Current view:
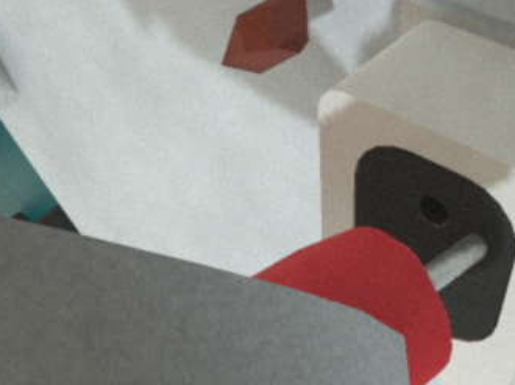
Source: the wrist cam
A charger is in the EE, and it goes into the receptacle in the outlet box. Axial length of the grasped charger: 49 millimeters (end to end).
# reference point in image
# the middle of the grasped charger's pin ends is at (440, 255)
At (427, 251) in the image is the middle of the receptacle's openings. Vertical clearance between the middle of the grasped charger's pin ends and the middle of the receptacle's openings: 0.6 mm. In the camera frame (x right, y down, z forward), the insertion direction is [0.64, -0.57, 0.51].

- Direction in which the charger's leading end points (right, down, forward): [0.75, -0.42, 0.51]
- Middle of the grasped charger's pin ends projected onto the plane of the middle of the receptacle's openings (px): (442, 253)
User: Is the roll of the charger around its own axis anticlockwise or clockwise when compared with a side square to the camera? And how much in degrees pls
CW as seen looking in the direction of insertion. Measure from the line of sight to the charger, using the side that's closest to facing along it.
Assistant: Clockwise, 13°
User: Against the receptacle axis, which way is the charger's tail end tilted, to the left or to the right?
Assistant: Left
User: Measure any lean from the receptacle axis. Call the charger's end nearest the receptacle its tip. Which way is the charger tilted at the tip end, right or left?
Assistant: Right
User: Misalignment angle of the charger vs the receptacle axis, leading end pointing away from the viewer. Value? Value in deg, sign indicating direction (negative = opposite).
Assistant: 3
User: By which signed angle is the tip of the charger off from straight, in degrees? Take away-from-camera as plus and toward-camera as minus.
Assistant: +3°
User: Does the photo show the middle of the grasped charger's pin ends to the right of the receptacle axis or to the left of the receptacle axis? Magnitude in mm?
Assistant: Right, 2.2 mm
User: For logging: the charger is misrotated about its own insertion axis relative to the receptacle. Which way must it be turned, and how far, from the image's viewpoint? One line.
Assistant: counterclockwise 43 degrees
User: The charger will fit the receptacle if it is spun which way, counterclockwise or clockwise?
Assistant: counterclockwise
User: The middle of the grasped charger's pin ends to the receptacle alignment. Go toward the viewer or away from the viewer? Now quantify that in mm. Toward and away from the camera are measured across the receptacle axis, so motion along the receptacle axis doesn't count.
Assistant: Away, 2.5 mm
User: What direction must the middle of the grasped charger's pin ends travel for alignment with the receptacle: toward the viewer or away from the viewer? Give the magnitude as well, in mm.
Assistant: Away, 2.5 mm
